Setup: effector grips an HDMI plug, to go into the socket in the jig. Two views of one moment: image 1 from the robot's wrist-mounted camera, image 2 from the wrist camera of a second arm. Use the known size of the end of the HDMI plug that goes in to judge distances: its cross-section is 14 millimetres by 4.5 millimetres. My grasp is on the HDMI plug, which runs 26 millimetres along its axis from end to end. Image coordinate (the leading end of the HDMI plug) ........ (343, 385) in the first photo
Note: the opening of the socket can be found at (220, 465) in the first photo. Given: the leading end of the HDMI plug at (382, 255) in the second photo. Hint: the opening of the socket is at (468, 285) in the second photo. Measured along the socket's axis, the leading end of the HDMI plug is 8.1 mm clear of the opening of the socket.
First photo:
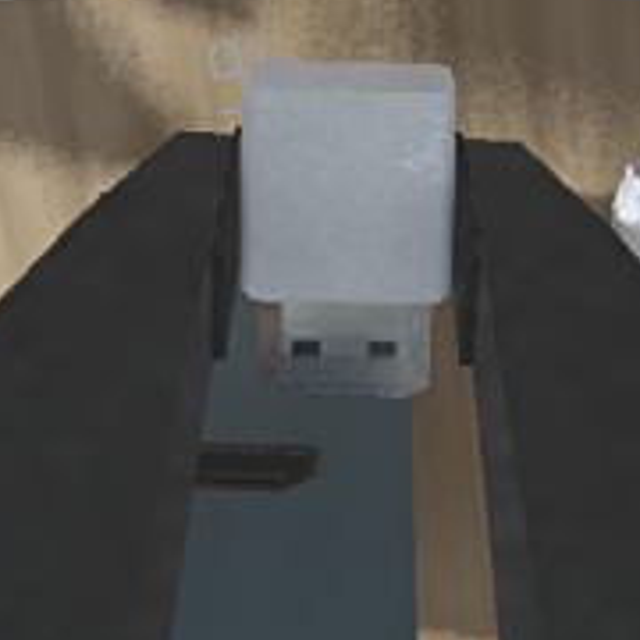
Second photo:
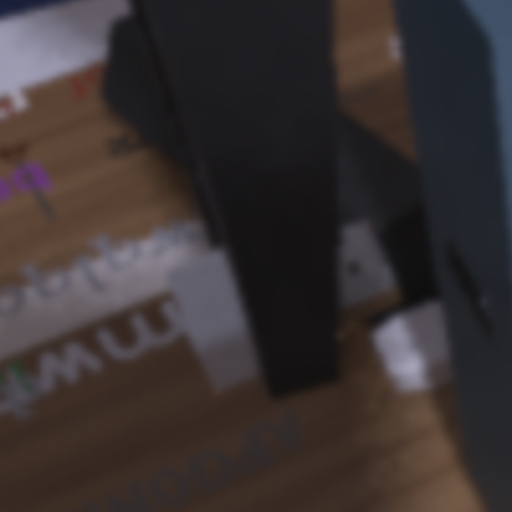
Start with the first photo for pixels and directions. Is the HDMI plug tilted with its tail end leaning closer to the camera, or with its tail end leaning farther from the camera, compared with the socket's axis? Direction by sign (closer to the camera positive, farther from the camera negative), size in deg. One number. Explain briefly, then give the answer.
Leading end at (343, 385)
20 mm back along its center line: (348, 151)
If it were straight, that would be at (349, 159)
The difference has a component of 9.0 px farther from the camera
At about 5.01 px/mm, that's 9.0 / 5.01 = 1.8 mm
Its tail end leans asin(1.8 / 20) = 5° that way, so its leading end points closer to the camera
So: -5

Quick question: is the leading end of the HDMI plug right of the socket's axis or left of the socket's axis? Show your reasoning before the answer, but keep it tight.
Leading end at (343, 385), socket at (220, 465)
Gap along the axis ≈ 8.1 mm
Pushed straight in, it lands at (340, 470)
Its miss has a component of 120.9 px right
Scale that way ≈ 11.97 px/mm
Offset = 120.9 / 11.97 = 10.1 mm
So: right

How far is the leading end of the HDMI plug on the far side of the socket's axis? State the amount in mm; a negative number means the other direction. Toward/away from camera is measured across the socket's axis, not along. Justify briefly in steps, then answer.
The first photo: leading end at (343, 385), socket at (220, 465)
The second photo: leading end at (382, 255), socket at (468, 285)
Let g be the gap along the axis, d the offset away from the first photo's camera, and s the offset to the right in the first photo
s ≈ 10.1 mm
In the first photo it looks 6.1 mm out along the axis: 0.83 g + 0.56 d - 0.03 s = 6.1
In the second photo it looks -6.9 mm across the axis (down is positive): 0.77 d - 0.63 s = -6.9
Solving: g = 8.2 mm, d = -0.7 mm
So: -0.7
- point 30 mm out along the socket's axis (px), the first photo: (220, 132)
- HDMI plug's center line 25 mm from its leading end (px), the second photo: (199, 327)
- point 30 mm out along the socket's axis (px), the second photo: (238, 359)
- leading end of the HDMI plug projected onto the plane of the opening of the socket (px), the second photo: (440, 237)

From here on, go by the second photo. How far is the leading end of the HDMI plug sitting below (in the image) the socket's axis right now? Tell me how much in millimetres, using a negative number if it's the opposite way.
-6.8
